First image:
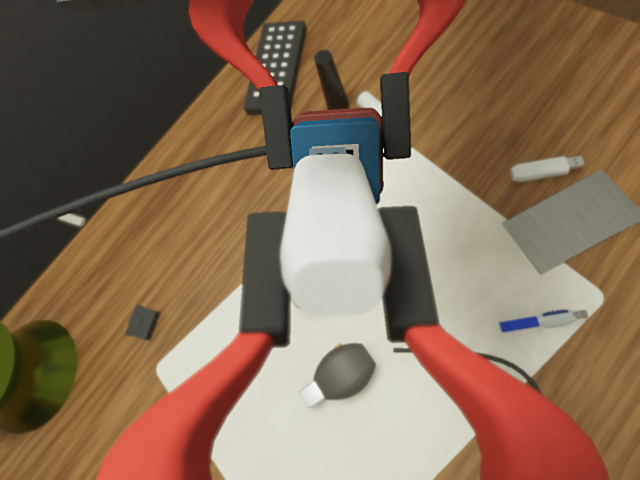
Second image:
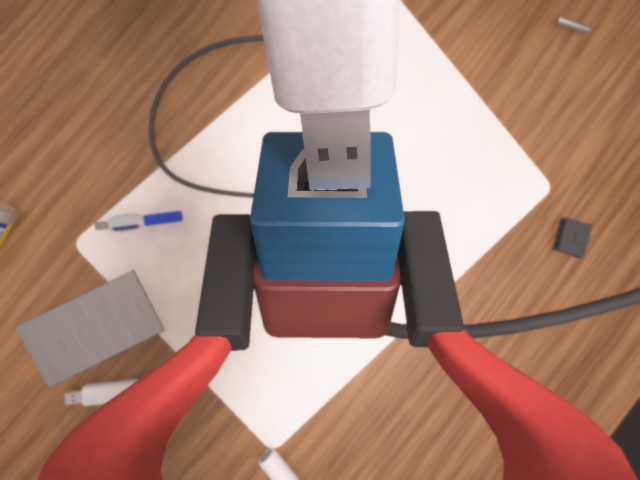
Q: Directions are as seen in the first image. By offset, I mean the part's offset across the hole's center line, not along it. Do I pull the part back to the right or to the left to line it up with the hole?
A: right

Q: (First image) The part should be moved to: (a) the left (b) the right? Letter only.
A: b

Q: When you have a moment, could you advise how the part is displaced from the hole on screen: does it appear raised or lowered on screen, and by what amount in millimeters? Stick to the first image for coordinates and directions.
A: Raised, 1 mm

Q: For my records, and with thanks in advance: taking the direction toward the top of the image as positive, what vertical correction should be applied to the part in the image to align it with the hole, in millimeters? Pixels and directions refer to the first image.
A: -1 mm

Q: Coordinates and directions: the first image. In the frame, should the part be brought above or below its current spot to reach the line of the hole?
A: Below

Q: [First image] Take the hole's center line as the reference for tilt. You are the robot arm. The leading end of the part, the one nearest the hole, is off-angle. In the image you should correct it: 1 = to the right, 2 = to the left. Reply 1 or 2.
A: 1

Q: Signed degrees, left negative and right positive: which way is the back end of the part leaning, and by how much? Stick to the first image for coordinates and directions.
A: +5°

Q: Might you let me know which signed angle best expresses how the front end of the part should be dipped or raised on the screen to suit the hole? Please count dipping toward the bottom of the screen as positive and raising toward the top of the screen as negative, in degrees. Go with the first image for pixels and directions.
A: +6°

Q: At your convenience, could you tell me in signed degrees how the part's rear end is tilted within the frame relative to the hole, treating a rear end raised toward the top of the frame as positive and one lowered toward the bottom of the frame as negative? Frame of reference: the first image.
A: -6°
